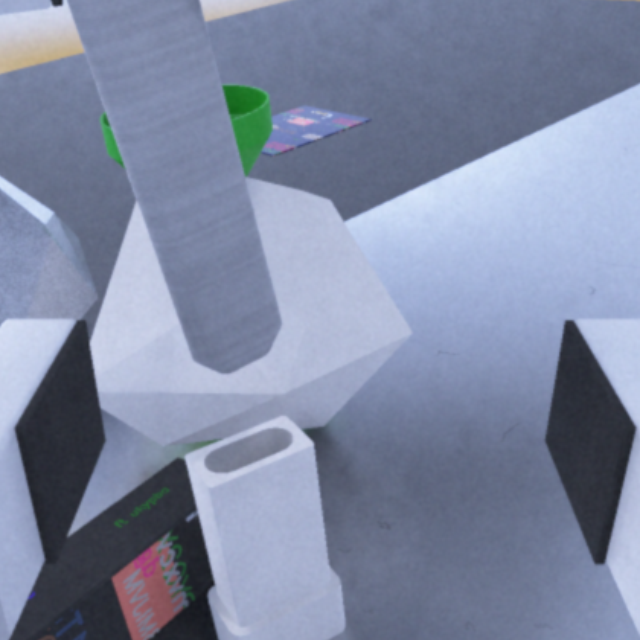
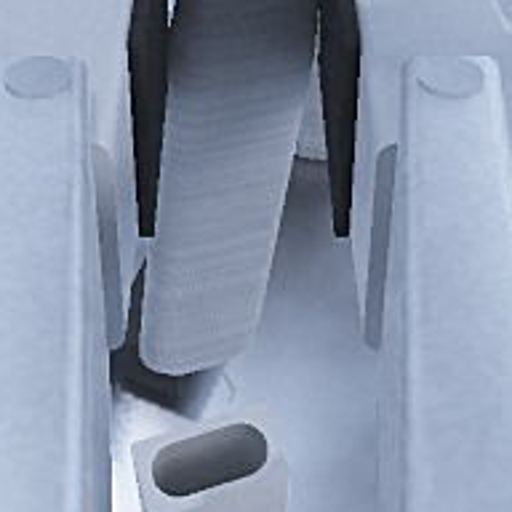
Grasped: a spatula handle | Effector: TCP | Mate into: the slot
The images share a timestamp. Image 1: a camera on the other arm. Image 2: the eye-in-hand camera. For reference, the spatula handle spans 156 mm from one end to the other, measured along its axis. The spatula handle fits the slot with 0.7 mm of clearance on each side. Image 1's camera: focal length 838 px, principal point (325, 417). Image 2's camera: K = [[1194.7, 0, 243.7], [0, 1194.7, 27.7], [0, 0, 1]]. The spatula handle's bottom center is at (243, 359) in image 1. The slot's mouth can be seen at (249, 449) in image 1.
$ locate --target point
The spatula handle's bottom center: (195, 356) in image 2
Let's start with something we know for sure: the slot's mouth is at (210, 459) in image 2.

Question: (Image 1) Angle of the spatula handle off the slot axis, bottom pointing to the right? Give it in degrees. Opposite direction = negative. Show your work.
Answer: Bottom at (243, 359)
50 mm back along its center line: (147, 39)
If it were straight, that would be at (186, 26)
The difference has a component of 40.6 px to the left
At about 7.93 px/mm, that's 40.6 / 7.93 = 5.1 mm
Its top leans asin(5.1 / 50) = 6° that way, so its bottom points to the right
Answer: +6
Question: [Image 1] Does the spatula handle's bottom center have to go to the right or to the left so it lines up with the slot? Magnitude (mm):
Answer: Left, 1.7 mm
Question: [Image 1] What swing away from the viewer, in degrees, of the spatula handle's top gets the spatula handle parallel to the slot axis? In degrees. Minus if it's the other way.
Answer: +4
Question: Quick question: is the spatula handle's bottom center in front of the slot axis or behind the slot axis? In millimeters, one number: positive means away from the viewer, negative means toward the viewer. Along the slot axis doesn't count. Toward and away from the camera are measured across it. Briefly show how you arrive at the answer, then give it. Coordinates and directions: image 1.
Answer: Image 1: bottom at (243, 359), slot at (249, 449)
Image 2: bottom at (195, 356), slot at (210, 459)
Let g be the gap along the axis, d the offset away from image 1's camera, and s the offset to the right in image 1
s ≈ 1.7 mm
In image 1 it looks 14.7 mm out along the axis: 0.81 g + 0.59 d = 14.7
In image 2 it looks 13.1 mm out along the axis: 0.38 g - 0.92 d + 0.1 s = 13.1
Solving: g = 21.8 mm, d = -5.0 mm
Answer: -5.0
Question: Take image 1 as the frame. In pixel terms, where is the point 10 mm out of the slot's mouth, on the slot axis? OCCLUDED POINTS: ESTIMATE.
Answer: (241, 404)
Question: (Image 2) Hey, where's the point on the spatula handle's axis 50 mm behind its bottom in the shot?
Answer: (232, 108)
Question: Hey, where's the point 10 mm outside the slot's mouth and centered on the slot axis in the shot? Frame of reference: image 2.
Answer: (208, 430)
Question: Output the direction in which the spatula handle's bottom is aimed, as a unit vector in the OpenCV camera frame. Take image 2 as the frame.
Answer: [-0.10, 0.71, 0.69]
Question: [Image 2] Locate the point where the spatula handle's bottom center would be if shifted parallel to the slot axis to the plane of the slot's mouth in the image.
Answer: (200, 425)
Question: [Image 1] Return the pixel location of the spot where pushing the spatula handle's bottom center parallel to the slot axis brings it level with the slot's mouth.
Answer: (261, 464)
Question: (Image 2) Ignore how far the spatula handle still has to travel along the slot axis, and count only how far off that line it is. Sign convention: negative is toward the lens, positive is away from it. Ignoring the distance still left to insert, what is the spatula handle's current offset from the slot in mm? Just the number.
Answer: 5.2
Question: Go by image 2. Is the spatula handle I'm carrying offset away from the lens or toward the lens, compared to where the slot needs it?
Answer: It's offset away from the lens.
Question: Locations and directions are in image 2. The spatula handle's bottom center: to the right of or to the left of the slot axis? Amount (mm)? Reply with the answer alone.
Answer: Left, 1.1 mm
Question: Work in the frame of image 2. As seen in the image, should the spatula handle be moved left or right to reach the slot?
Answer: Right
